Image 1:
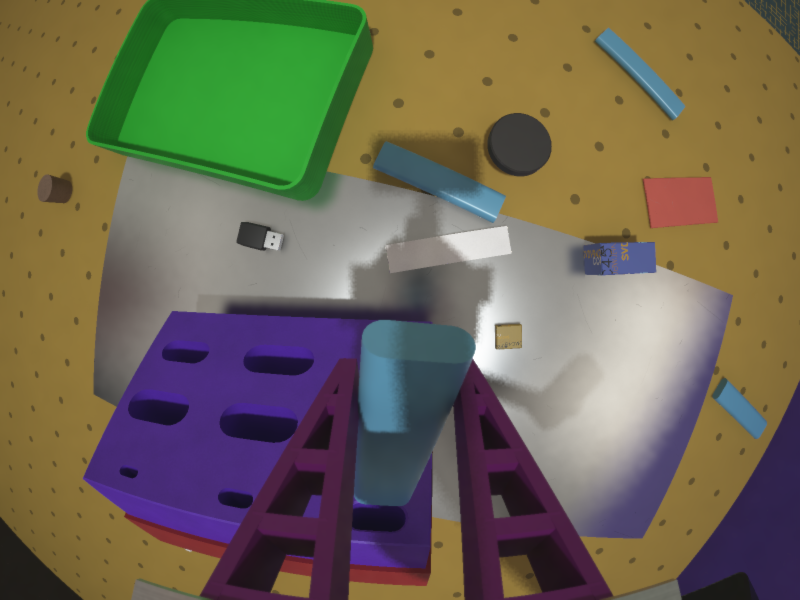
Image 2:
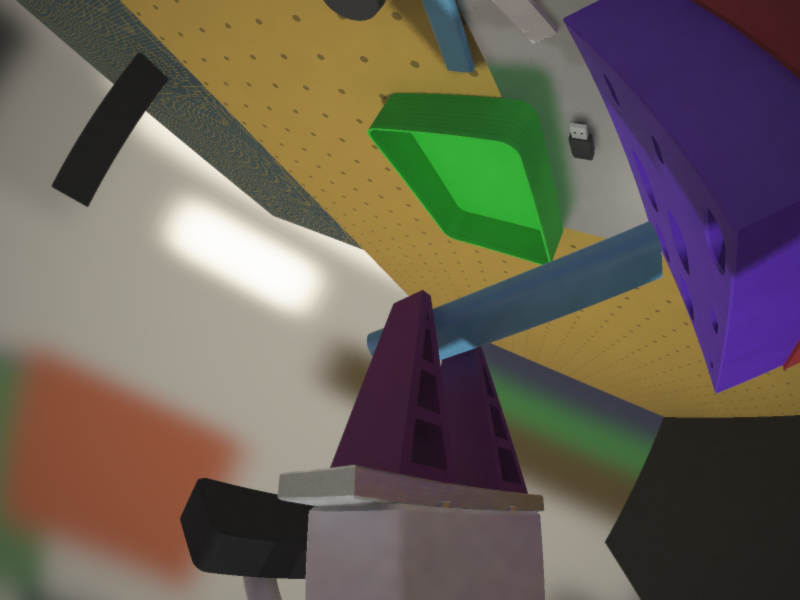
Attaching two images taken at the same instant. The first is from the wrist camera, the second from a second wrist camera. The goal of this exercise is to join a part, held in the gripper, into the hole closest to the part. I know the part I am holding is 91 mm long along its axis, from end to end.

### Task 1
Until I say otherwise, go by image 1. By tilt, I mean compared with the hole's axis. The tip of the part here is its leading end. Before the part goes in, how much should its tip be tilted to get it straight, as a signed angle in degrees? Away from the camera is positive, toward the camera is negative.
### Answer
-5°
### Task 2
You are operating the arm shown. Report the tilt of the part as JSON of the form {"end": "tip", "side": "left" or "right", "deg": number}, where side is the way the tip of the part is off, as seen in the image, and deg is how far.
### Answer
{"end": "tip", "side": "left", "deg": 6}
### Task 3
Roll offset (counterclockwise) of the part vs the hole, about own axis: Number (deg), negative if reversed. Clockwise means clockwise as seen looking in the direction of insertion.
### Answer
3
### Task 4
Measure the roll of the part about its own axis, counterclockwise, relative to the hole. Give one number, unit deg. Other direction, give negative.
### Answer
3
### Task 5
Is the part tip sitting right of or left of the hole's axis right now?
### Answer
Right
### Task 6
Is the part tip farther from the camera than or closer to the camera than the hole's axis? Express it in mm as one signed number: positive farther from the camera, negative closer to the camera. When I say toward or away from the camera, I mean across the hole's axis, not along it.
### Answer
3
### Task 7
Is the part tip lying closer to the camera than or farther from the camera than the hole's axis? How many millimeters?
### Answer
Farther, 3 mm
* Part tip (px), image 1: [382, 493]
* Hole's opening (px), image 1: [375, 516]
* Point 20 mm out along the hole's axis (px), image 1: [372, 500]
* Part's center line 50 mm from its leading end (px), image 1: [396, 437]
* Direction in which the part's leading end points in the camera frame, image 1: [-0.13, 0.72, 0.69]
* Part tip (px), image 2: [655, 250]
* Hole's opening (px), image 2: [714, 242]
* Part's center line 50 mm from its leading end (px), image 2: [499, 312]
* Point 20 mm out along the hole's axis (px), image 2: [655, 268]
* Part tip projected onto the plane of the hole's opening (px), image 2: [709, 226]
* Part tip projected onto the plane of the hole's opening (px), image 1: [384, 509]
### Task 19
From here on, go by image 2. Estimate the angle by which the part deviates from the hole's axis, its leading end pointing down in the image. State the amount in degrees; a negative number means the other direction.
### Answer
1
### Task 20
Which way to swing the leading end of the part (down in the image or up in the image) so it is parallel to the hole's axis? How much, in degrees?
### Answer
Up, 1 degree
